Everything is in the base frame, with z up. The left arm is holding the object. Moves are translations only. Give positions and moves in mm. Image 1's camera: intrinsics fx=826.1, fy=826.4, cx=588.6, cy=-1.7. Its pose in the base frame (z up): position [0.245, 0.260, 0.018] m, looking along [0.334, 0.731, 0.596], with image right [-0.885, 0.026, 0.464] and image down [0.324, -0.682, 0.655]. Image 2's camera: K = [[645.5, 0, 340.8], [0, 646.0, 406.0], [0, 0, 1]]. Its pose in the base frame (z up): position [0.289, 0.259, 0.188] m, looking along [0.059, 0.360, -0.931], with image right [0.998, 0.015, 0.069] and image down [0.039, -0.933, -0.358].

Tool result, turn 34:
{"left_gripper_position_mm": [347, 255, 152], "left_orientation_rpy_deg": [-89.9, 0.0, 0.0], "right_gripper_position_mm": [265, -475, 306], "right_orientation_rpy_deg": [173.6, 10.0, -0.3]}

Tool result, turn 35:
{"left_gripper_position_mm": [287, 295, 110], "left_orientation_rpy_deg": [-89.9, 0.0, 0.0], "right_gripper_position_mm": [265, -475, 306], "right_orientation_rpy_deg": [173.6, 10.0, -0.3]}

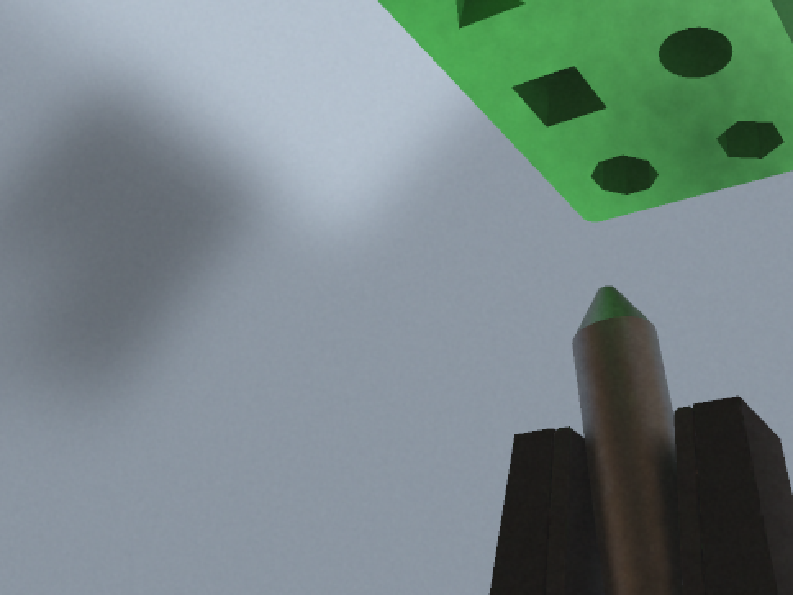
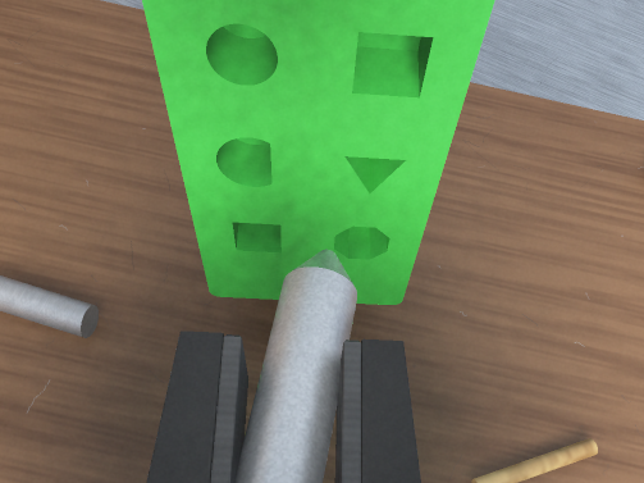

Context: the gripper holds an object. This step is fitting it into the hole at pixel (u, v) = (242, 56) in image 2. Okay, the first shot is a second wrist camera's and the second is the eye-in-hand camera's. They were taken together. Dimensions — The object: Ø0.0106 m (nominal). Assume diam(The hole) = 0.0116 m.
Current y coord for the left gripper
295 mm

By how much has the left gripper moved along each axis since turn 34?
[-60, 40, -42]

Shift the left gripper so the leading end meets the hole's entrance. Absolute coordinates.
[272, 332, 111]
